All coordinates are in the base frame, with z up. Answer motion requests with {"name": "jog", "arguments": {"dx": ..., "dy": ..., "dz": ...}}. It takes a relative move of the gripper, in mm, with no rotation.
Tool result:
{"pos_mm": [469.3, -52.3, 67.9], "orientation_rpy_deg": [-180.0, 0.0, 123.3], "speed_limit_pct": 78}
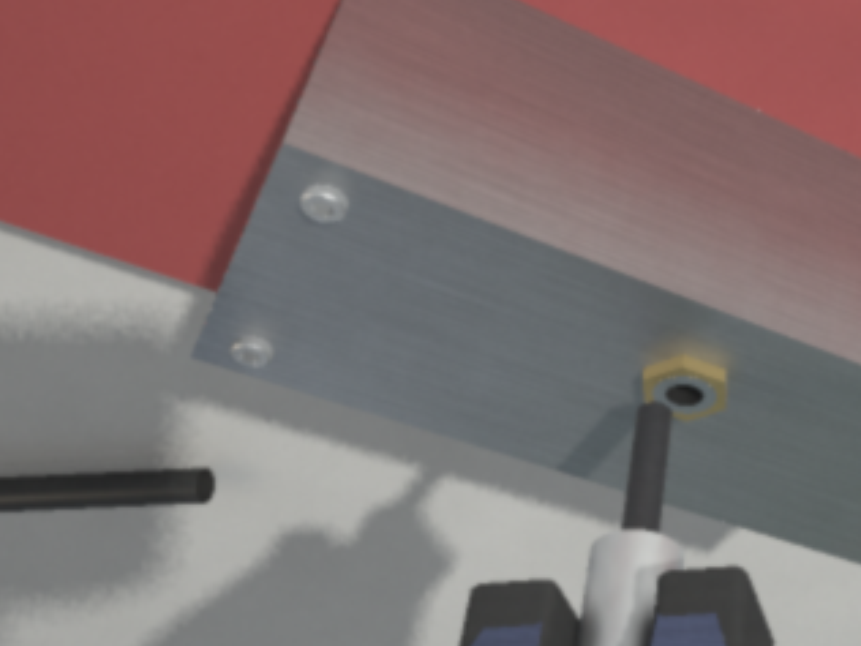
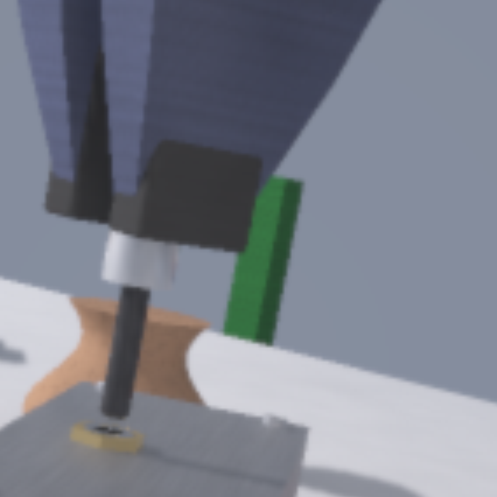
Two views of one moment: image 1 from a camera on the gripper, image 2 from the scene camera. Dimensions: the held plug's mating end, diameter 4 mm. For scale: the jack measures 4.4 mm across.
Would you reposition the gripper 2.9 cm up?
{"name": "jog", "arguments": {"dx": 0.0, "dy": 0.0, "dz": 29.0}}
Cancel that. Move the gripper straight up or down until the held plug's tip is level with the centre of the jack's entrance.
{"name": "jog", "arguments": {"dx": 0.0, "dy": 0.0, "dz": -2.5}}
